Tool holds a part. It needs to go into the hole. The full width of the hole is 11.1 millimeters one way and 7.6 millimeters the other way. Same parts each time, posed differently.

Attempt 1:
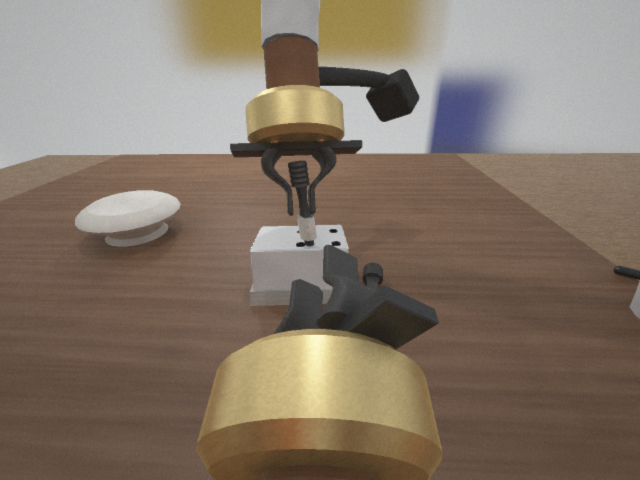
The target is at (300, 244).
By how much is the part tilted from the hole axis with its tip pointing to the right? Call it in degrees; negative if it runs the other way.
6.4
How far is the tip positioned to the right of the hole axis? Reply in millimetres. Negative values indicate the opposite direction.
7

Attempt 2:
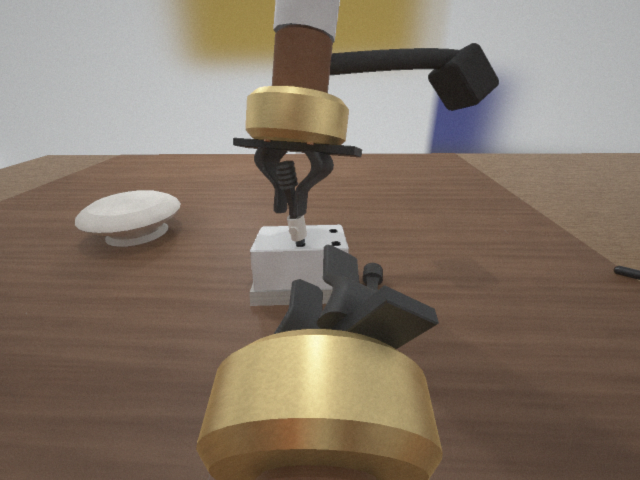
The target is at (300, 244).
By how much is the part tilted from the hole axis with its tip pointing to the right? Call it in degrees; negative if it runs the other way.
8.1
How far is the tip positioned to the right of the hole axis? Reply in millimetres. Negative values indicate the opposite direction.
0

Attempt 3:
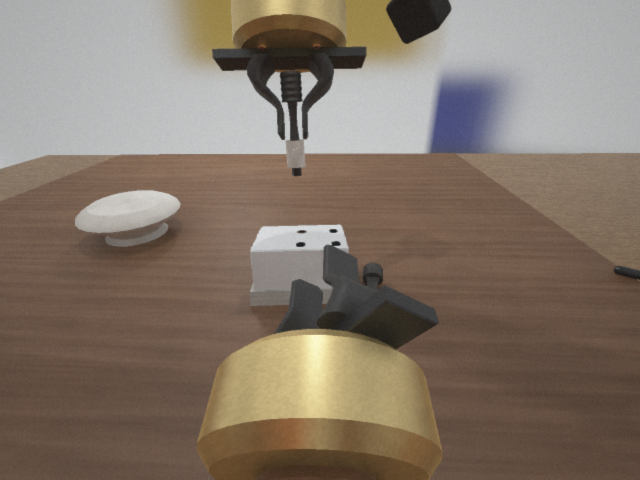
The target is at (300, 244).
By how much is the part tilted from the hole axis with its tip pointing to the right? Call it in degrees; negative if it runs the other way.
1.3
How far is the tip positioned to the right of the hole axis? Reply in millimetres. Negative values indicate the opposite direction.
0

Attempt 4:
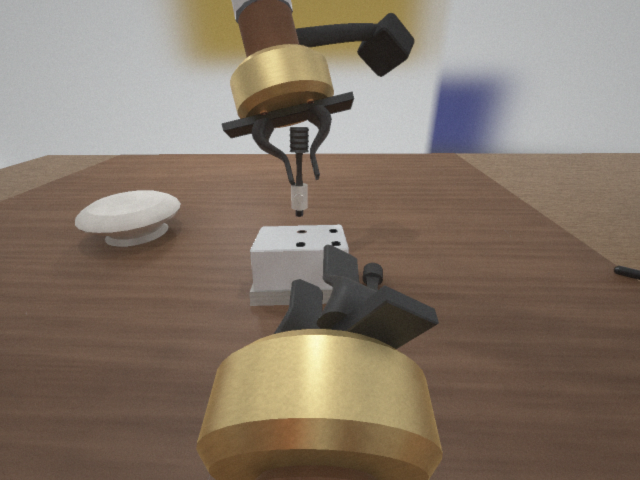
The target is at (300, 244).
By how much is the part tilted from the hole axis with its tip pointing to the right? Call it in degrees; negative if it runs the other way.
-2.3
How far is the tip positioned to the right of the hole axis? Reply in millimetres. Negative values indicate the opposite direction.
0

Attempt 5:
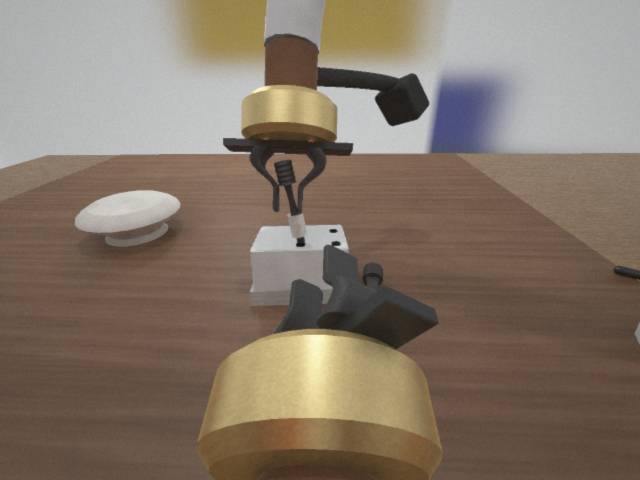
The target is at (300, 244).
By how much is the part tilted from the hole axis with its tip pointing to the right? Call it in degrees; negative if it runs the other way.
10.3
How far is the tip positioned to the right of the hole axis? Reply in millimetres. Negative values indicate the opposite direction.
1

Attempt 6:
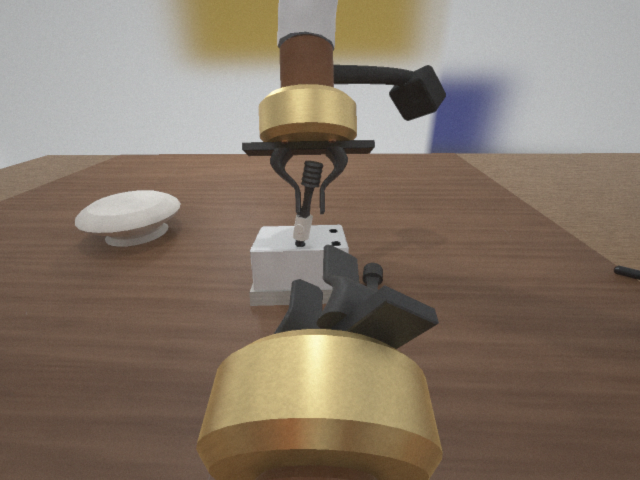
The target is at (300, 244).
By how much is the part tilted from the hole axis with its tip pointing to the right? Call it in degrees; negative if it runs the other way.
-11.9
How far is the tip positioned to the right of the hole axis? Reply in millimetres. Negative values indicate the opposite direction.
-1

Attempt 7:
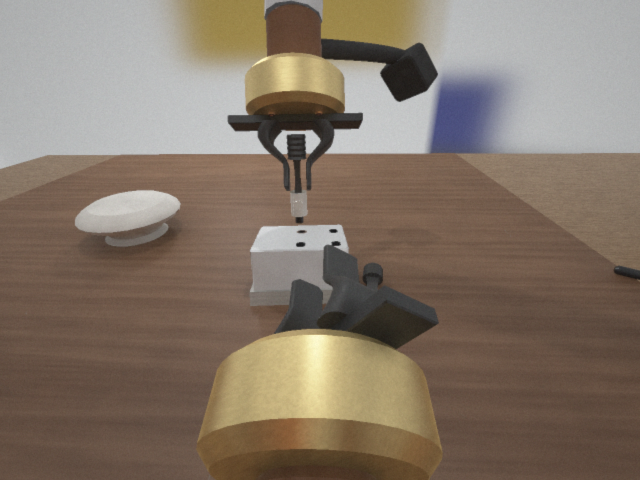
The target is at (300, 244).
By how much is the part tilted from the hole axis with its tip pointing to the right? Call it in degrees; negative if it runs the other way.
0.0
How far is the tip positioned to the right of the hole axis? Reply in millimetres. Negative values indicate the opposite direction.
0

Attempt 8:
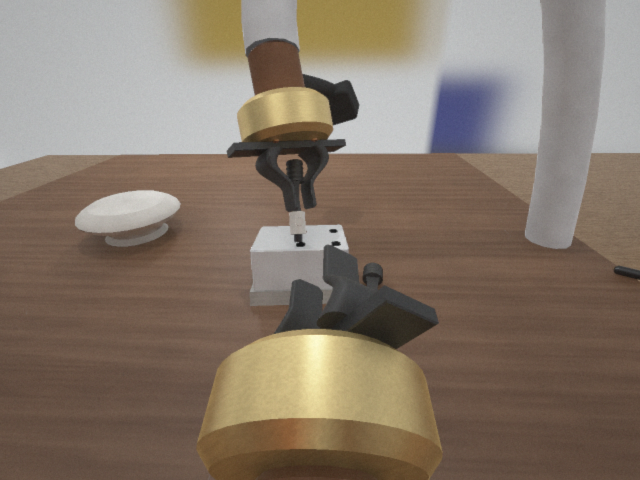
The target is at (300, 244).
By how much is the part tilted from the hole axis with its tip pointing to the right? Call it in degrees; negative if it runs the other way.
0.5
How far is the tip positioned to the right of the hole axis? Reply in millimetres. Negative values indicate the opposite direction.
-2
